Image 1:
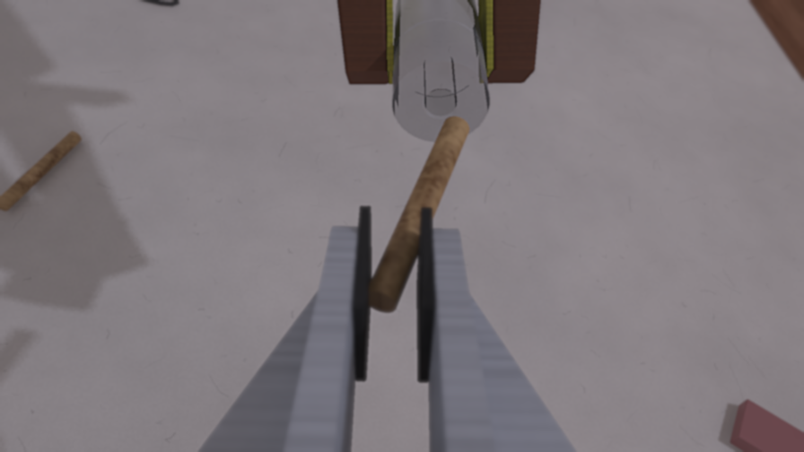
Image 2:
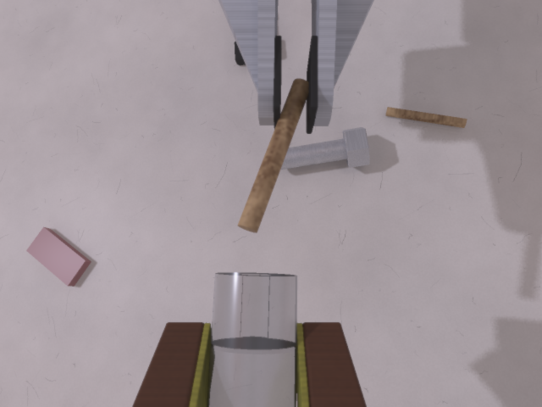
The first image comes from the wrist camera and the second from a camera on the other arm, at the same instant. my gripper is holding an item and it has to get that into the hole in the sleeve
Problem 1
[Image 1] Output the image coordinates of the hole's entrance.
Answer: [440, 104]
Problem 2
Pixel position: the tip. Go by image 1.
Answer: [456, 127]
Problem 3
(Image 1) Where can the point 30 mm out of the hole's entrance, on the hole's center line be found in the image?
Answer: [446, 215]
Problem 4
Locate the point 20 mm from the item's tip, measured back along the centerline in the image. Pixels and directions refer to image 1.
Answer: [423, 203]
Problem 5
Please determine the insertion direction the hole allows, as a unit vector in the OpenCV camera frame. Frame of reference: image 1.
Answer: [0.01, -0.73, 0.68]
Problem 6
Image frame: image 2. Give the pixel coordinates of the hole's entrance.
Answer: [256, 274]
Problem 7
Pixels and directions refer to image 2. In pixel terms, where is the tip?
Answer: [247, 229]
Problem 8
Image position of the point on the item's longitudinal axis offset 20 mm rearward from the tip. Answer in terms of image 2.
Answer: [276, 153]
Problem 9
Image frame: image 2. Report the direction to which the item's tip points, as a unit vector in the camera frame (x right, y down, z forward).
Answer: [-0.34, 0.91, -0.25]
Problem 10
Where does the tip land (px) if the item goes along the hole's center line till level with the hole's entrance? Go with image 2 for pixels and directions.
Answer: [245, 273]
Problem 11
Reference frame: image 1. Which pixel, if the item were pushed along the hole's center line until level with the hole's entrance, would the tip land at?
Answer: [453, 94]
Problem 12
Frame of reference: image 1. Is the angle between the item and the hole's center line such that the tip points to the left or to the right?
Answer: Right
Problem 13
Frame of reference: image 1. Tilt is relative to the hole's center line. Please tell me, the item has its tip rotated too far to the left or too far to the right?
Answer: Too far to the right.
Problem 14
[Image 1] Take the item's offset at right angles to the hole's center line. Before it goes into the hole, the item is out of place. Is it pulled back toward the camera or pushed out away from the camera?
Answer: Pulled back
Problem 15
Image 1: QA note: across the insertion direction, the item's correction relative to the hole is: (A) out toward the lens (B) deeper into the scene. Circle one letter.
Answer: B
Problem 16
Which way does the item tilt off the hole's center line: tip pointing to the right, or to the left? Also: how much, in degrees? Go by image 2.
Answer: Left, 18.2 deg
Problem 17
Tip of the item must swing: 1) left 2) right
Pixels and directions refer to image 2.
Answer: 2
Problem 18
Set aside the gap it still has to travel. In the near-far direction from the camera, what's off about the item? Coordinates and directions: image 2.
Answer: It's too near the camera.
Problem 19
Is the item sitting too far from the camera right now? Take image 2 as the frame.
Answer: No
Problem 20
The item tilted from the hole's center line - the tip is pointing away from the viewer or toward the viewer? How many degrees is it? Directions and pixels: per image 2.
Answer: Toward, 0.3 deg
